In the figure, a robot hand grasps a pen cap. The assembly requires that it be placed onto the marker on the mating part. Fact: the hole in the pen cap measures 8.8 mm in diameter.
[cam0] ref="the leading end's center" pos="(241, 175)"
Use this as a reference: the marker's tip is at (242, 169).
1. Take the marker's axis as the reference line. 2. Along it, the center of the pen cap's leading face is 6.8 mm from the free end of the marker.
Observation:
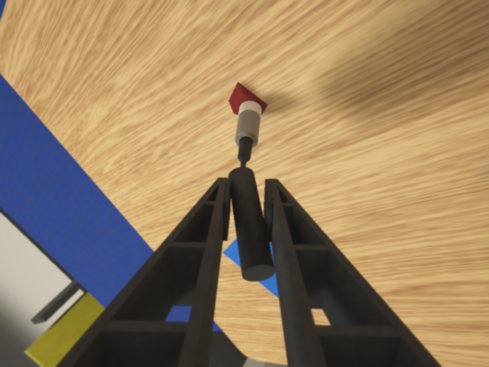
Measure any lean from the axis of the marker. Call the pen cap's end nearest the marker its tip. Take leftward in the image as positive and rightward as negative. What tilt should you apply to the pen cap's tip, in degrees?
-13°
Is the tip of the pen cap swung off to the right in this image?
No.
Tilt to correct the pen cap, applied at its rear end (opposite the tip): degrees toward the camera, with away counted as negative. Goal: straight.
-5°
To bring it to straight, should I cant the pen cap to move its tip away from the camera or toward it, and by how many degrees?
Tip toward the camera, 5°
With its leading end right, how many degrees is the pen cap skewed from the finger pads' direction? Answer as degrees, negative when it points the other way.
-9
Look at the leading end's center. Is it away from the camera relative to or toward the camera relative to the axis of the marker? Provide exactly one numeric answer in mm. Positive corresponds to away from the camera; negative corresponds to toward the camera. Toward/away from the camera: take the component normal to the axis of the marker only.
-3
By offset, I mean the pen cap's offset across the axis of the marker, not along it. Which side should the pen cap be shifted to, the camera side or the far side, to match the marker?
The far side, 3 mm.
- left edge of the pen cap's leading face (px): (227, 176)
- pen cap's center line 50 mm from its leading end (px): (258, 273)
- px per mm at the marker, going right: 2.1
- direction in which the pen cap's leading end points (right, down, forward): [-0.14, -0.73, 0.67]
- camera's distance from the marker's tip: 16.4 cm
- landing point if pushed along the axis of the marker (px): (242, 164)
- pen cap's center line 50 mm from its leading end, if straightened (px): (227, 277)
